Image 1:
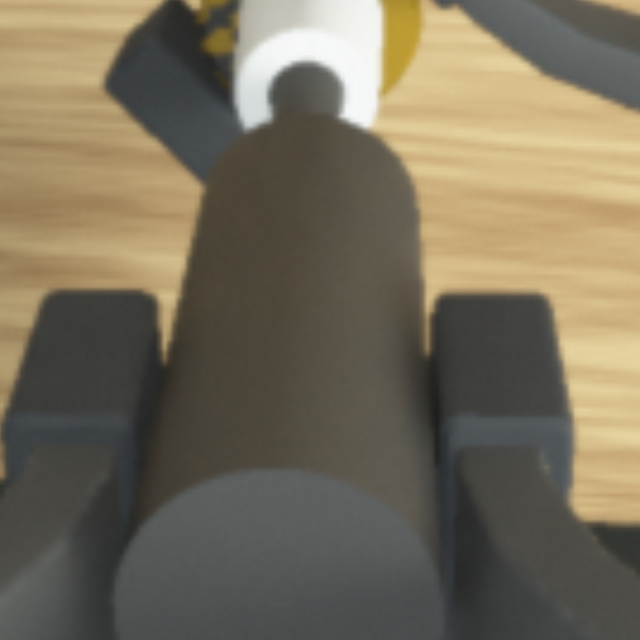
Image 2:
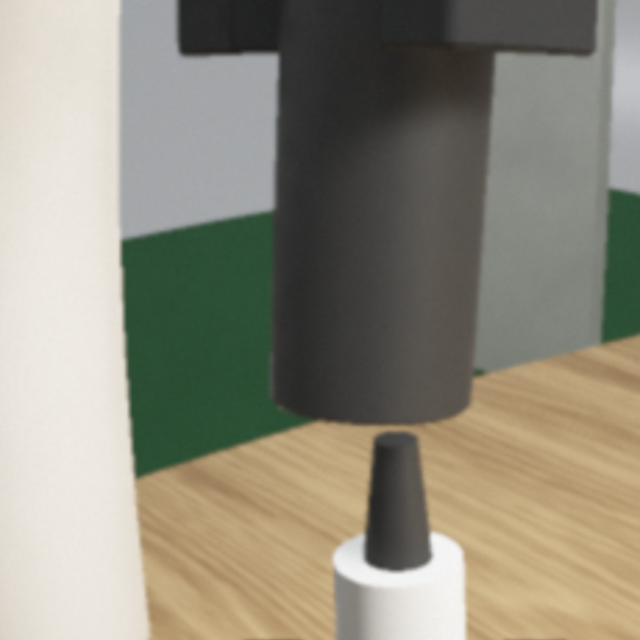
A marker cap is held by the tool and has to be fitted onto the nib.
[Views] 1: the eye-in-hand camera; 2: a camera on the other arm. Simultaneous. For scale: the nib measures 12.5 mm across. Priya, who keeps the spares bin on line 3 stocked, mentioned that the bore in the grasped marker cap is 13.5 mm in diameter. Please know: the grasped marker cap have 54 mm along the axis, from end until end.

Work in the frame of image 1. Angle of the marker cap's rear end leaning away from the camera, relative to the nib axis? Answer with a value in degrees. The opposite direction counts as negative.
-6
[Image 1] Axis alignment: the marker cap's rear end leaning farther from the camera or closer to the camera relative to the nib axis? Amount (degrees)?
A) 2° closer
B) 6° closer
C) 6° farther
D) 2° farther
B
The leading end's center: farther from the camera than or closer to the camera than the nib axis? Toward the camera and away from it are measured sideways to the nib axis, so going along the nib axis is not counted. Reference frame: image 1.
Farther
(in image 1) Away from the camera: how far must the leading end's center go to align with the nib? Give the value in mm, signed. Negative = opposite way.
-3.0
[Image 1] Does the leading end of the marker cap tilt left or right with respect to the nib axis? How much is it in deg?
Right, 1°
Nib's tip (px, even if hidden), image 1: (304, 153)
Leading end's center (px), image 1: (309, 215)
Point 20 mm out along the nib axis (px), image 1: (298, 279)
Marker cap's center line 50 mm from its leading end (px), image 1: (282, 566)
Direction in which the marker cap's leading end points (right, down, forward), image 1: [-0.02, -0.46, 0.89]
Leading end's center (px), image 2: (370, 400)
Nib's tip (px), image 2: (395, 438)
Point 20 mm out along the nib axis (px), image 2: (391, 200)
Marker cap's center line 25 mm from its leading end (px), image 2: (385, 85)
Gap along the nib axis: 4.3 mm
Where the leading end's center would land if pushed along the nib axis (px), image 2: (372, 449)
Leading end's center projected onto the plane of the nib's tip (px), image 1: (310, 190)
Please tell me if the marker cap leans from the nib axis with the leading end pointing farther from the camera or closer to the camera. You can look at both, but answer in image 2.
Closer
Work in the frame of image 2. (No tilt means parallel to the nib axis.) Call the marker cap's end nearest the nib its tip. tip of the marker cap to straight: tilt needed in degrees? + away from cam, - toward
+4°
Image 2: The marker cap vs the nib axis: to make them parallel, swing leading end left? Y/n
No
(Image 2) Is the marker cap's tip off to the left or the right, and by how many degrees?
The left, 4°
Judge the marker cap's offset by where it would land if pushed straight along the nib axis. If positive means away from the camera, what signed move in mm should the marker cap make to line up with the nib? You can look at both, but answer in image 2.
+2.4 mm
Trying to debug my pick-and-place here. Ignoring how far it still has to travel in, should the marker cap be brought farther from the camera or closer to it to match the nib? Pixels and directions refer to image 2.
Farther
